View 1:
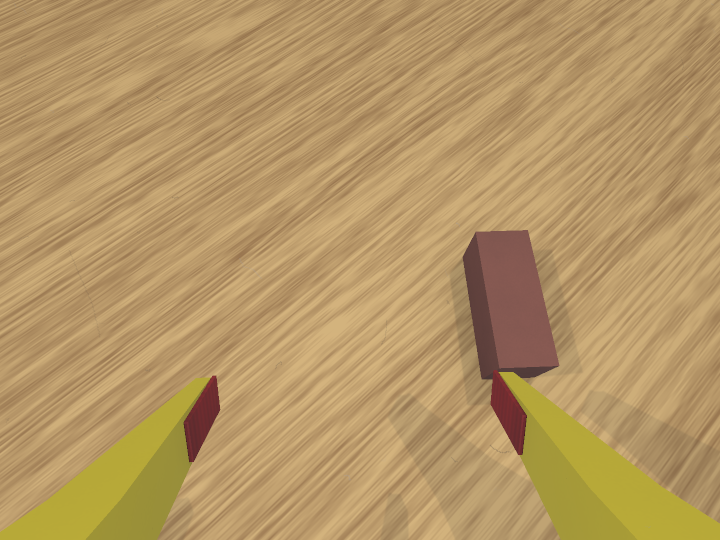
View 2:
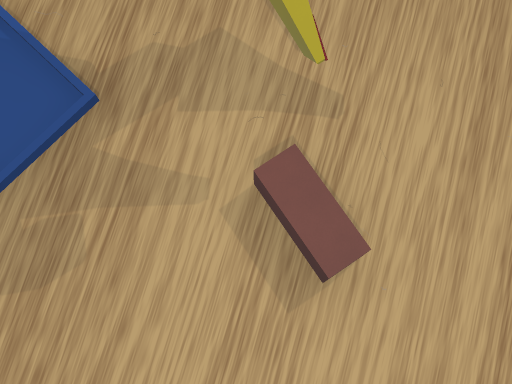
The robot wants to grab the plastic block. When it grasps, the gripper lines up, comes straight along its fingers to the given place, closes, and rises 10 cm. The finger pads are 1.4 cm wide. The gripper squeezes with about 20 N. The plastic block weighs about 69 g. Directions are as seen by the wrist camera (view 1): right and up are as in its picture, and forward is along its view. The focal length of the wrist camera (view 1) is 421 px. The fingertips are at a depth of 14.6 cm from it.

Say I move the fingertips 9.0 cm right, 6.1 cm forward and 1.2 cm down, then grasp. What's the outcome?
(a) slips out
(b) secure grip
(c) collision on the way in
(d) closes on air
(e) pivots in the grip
d
